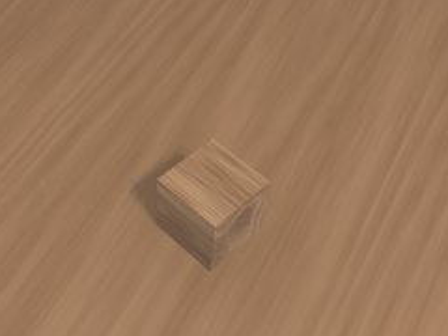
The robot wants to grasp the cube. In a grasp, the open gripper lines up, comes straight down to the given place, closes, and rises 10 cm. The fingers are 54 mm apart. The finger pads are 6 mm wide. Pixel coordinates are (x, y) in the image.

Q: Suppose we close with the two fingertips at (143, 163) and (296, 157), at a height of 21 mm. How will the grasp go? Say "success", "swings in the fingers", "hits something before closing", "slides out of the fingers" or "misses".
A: slides out of the fingers
